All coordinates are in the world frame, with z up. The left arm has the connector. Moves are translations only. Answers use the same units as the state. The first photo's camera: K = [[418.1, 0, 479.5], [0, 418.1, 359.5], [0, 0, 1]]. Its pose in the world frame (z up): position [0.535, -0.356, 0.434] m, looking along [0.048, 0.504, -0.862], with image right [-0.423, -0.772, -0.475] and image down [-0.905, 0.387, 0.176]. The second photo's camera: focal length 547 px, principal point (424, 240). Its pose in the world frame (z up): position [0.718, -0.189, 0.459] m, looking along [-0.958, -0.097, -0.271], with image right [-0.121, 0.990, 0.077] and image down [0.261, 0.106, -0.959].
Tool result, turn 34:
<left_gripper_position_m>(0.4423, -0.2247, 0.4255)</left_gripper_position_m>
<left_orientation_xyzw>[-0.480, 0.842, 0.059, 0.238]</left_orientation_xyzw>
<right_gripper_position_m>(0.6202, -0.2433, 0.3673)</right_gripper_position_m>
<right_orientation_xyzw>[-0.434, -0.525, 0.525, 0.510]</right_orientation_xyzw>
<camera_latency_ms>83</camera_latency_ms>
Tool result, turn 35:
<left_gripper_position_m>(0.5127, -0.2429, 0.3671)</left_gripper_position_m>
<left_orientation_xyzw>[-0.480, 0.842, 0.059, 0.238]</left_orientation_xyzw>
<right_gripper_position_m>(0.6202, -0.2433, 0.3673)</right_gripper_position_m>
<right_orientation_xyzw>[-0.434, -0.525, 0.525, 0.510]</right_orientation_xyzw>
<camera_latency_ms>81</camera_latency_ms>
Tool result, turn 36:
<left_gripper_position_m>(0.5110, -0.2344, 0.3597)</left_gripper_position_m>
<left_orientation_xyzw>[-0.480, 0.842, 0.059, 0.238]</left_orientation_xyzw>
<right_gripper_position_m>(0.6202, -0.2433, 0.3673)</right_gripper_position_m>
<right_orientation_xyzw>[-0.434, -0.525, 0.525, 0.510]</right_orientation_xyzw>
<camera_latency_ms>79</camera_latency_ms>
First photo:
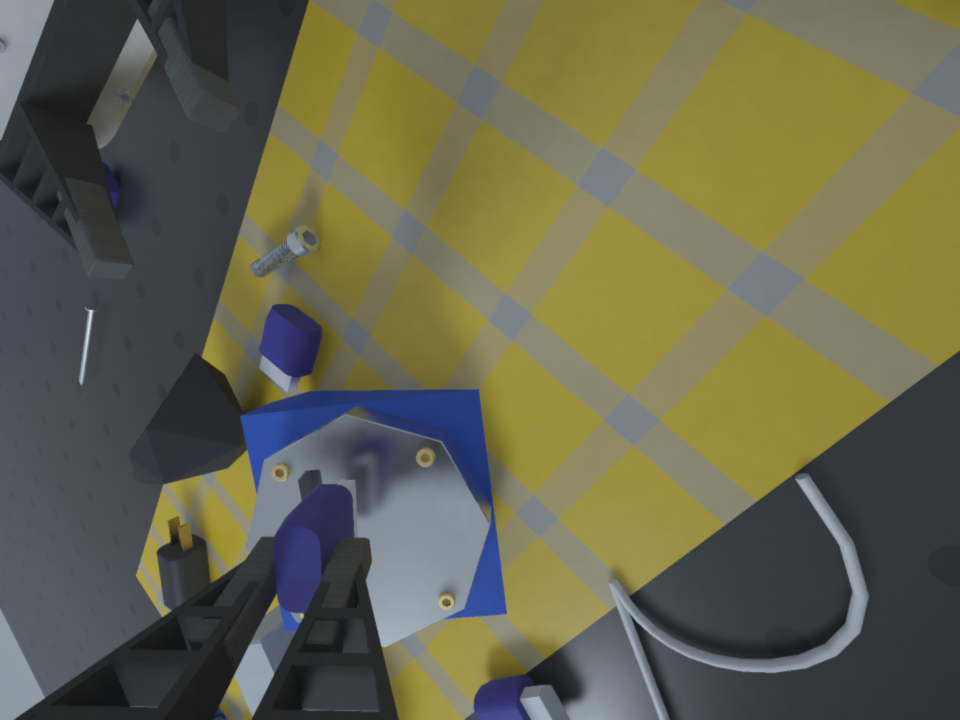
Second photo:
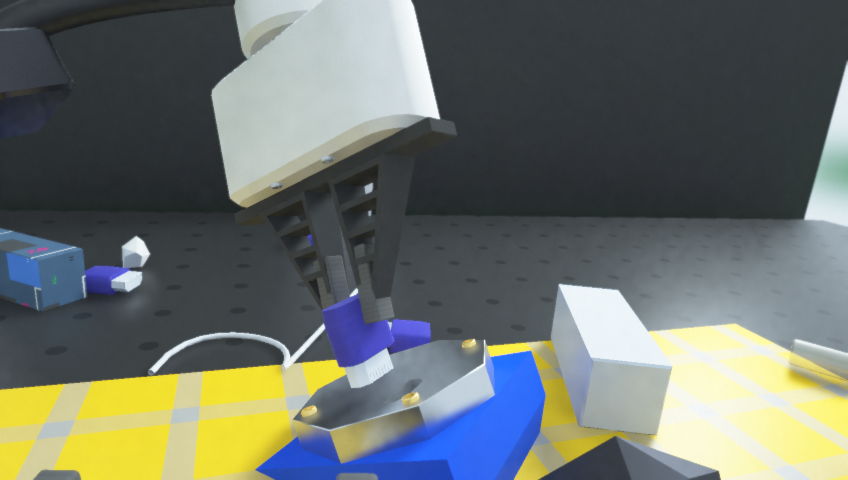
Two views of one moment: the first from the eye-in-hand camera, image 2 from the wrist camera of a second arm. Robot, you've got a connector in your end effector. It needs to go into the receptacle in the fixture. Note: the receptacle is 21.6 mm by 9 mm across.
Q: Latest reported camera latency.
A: 79 ms
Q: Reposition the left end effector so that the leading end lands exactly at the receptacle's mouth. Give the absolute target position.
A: (0.5182, -0.2203, 0.3597)
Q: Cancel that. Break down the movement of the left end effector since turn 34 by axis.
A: (0.0687, -0.0097, -0.0658)
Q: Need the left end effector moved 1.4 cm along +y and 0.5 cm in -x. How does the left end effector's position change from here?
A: (-0.0050, 0.0140, 0.0000)
